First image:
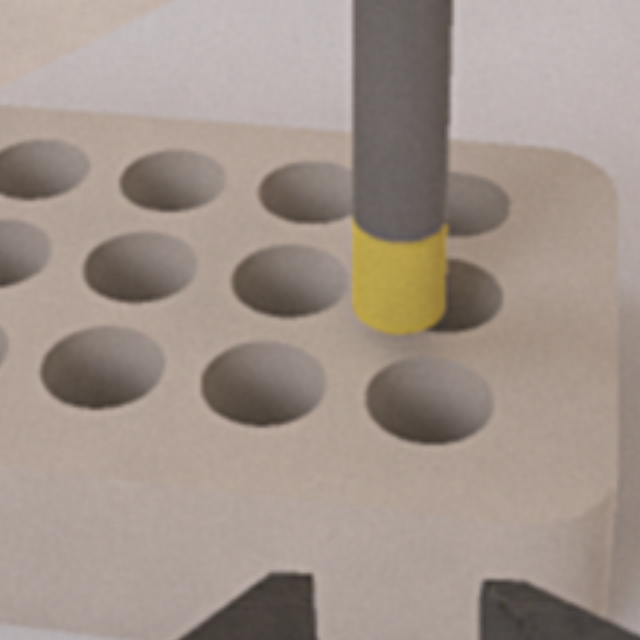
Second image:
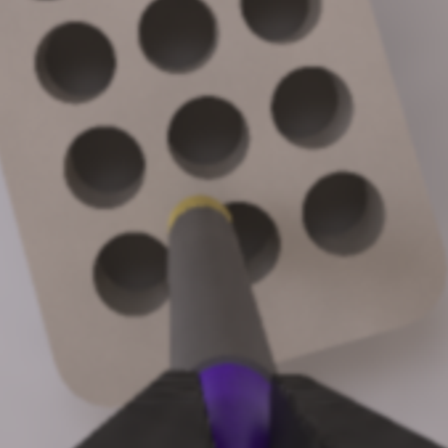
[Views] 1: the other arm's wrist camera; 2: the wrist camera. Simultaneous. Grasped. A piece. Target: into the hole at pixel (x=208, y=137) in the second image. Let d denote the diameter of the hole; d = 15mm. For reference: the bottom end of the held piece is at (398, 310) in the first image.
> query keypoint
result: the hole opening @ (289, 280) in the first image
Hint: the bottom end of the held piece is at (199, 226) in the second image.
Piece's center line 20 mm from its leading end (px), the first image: (400, 174)
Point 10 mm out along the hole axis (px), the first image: (288, 215)
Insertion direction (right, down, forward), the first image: [0.02, 0.90, 0.44]
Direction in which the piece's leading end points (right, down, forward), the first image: [0.02, 0.90, 0.44]
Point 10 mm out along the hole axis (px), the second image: (210, 142)
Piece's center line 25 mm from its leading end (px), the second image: (203, 250)
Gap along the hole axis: 1.5 mm
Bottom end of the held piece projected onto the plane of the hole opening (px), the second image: (199, 225)
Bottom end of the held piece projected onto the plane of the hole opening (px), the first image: (398, 320)
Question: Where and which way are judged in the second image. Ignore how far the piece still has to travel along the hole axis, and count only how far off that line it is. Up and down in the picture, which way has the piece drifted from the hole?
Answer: Down
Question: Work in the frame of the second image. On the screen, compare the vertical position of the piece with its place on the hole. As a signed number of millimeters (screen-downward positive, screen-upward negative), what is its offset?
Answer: +15.5 mm
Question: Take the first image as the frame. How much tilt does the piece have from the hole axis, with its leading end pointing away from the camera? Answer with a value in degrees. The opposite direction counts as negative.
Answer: 0.0
